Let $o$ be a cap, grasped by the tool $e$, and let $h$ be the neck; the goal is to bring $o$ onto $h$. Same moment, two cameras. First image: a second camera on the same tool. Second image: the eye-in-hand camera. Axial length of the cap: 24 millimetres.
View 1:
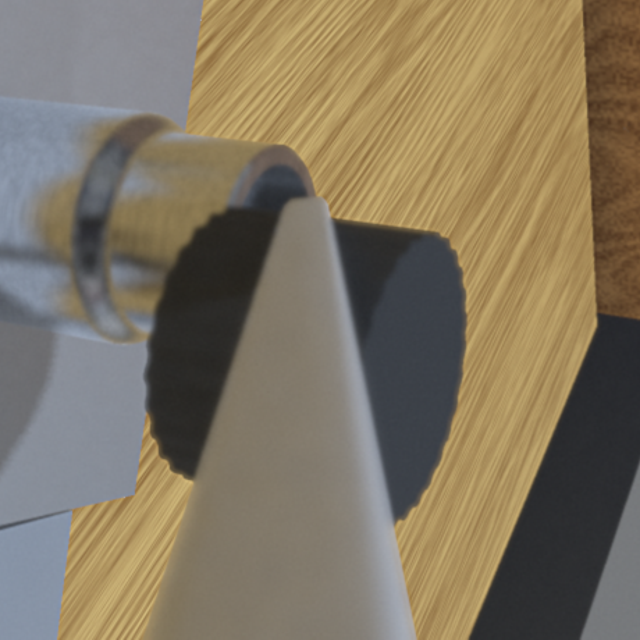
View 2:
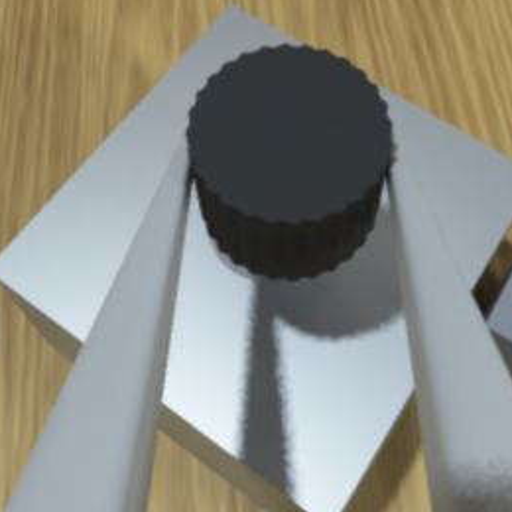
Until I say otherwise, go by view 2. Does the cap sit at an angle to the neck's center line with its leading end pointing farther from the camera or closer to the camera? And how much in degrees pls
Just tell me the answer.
0°

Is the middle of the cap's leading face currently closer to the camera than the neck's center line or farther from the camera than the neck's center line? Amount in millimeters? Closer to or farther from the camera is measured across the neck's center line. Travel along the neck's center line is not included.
Closer, 14 mm

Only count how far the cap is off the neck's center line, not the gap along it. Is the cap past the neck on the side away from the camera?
No

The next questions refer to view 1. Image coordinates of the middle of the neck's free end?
(273, 249)

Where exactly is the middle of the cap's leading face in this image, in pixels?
(222, 343)

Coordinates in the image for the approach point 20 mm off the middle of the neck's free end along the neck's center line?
(425, 271)

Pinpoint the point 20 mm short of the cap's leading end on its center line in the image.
(381, 373)

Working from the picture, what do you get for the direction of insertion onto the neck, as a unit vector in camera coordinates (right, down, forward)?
[-0.90, -0.14, 0.42]

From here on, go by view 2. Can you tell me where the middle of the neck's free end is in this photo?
(268, 125)

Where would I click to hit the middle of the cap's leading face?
(289, 195)

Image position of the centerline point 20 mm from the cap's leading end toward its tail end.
(289, 140)

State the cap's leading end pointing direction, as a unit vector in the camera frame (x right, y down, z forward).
[0.00, 0.53, 0.85]

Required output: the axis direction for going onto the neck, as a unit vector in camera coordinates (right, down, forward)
[0.00, 0.53, 0.85]

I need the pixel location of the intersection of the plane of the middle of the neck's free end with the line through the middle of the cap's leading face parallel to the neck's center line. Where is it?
(289, 195)

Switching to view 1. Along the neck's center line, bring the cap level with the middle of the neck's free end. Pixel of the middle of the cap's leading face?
(221, 342)

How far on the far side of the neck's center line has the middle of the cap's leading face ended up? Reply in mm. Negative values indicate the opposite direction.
-9
